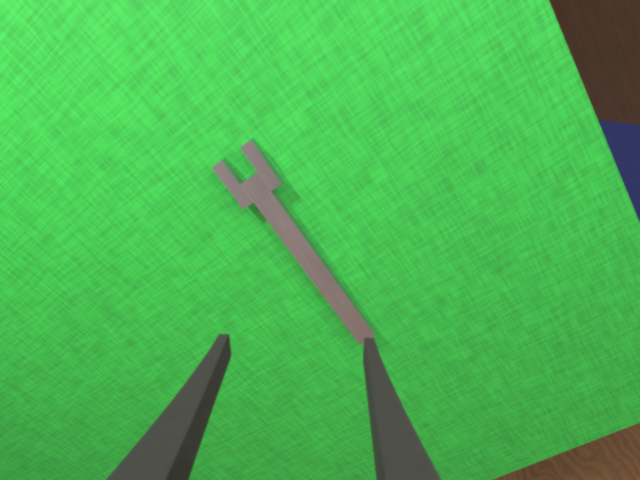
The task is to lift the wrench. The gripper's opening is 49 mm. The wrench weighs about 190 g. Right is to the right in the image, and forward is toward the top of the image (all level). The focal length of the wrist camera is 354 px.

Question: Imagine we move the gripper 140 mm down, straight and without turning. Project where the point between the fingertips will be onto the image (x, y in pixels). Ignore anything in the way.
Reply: (313, 216)

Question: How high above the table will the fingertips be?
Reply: -11 mm

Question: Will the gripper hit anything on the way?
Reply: Yes

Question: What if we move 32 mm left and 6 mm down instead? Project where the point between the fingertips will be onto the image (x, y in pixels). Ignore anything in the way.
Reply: (215, 333)

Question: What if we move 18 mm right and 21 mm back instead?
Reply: (343, 389)

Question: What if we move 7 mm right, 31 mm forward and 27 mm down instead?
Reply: (318, 239)

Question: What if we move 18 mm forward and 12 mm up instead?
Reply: (292, 326)
